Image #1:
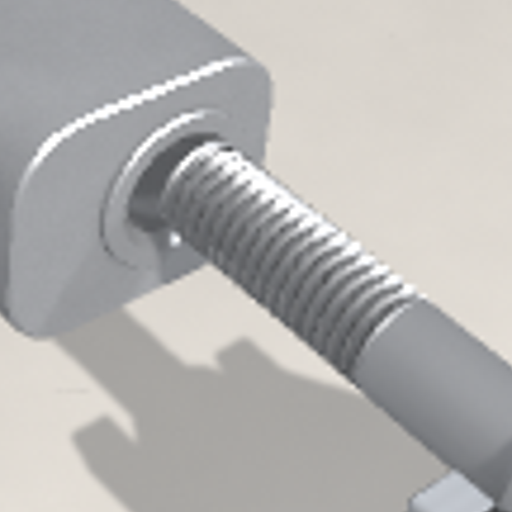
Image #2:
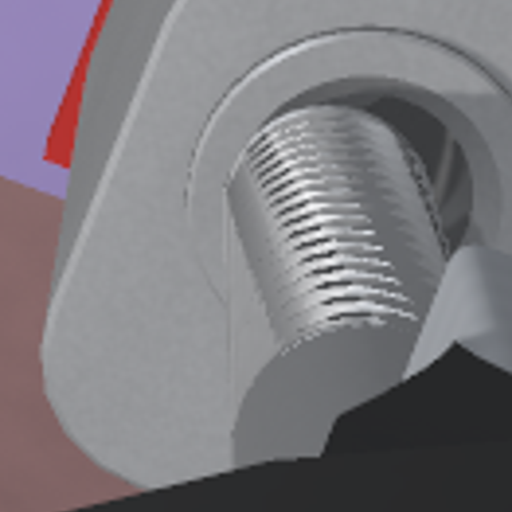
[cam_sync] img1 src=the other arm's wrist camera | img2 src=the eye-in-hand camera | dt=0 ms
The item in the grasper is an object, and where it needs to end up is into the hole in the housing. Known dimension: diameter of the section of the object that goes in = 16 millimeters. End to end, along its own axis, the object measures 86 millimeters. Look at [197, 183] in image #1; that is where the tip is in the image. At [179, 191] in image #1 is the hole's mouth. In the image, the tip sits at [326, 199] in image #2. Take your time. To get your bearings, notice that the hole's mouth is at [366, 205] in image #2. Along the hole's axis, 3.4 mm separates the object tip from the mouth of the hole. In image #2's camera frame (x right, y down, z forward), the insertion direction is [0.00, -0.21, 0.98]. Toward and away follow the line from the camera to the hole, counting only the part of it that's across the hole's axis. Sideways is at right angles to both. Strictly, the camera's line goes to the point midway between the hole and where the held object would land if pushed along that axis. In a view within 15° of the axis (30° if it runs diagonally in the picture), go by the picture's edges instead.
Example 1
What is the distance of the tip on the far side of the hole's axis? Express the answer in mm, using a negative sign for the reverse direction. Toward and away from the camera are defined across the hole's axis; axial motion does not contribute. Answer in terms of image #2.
-2

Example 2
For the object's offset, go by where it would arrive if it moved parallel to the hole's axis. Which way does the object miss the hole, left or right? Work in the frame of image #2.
left

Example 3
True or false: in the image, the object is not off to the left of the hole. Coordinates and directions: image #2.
False

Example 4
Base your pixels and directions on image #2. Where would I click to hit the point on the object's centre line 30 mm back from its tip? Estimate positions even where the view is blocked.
[351, 359]

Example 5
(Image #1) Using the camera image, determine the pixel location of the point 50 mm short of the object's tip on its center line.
[436, 380]

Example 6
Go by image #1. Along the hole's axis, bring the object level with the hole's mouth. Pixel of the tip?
[183, 171]

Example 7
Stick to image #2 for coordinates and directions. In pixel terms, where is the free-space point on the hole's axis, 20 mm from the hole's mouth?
[386, 304]

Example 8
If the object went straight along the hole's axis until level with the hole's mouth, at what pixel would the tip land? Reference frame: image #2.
[324, 184]

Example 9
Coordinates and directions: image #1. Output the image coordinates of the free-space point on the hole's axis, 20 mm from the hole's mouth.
[266, 264]
